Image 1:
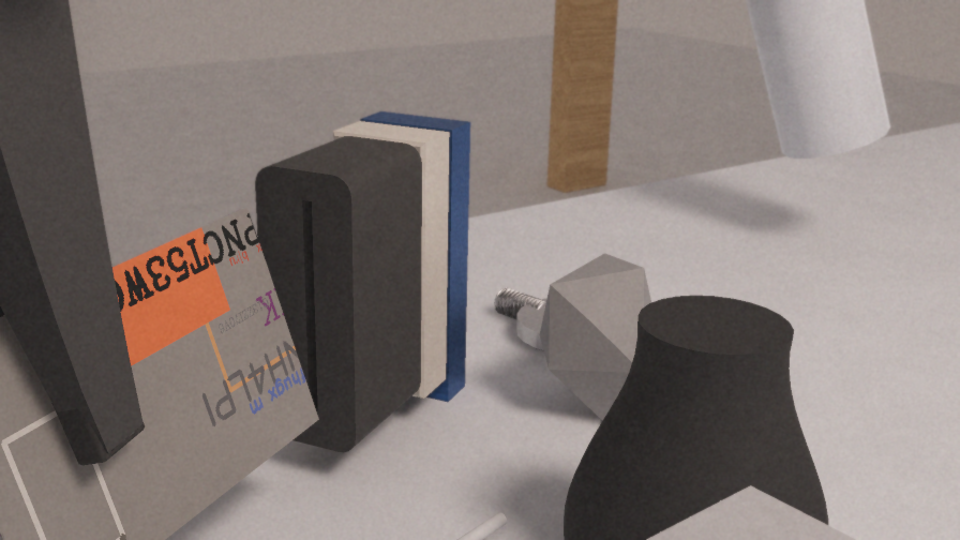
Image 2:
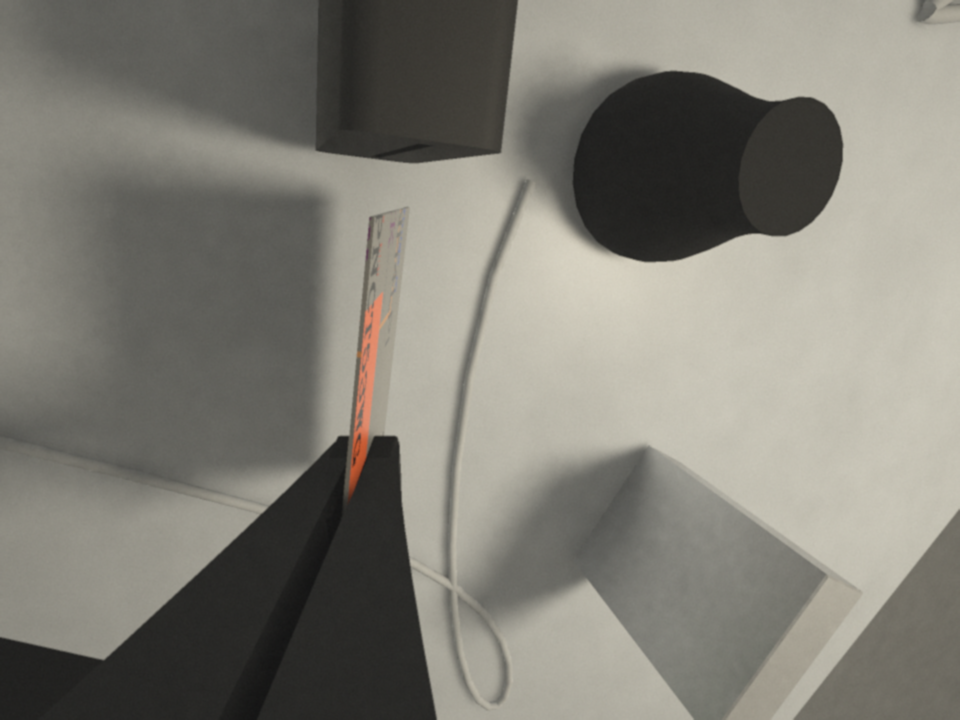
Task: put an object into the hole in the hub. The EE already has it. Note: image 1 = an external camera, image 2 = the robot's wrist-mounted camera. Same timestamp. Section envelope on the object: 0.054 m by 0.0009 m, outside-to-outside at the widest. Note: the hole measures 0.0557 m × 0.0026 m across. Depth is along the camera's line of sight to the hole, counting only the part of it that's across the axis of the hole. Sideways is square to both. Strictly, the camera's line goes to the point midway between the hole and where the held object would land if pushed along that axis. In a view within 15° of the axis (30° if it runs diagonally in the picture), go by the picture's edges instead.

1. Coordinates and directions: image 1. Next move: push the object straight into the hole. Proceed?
Not yet. Tilt the object's rear end 3° closer to the camera, pivoting on its tip. Twist it 18° clockwise, as seen from its rear end. Move the object 2.3 mm down in the image and 1.7 mm farther from the camera. Then slide it straight in.

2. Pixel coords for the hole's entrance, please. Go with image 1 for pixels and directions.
[310, 309]

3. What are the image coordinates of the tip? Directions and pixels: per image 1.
[283, 315]

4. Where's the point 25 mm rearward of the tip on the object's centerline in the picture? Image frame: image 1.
[214, 357]

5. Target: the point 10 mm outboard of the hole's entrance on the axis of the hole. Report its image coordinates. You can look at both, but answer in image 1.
[287, 323]

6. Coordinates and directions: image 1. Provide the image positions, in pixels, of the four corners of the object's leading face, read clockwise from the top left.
[246, 212], [249, 212], [317, 413], [314, 414]

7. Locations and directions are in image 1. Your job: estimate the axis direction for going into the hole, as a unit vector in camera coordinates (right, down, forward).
[0.40, -0.30, 0.86]

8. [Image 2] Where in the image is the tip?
[394, 210]

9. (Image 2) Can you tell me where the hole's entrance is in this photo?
[395, 152]

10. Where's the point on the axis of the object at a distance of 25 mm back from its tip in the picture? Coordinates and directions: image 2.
[382, 322]

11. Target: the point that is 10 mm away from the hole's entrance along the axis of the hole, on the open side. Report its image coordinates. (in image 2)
[392, 200]

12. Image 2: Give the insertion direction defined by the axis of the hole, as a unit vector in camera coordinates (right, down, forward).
[0.10, -0.95, -0.29]

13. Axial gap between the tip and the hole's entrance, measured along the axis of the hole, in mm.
11.9 mm

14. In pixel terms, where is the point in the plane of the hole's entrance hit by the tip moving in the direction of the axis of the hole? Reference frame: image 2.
[397, 151]

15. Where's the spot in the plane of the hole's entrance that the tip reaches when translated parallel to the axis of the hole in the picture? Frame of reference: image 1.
[310, 299]

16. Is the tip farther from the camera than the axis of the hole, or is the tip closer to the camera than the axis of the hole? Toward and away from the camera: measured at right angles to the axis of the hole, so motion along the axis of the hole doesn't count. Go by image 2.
closer
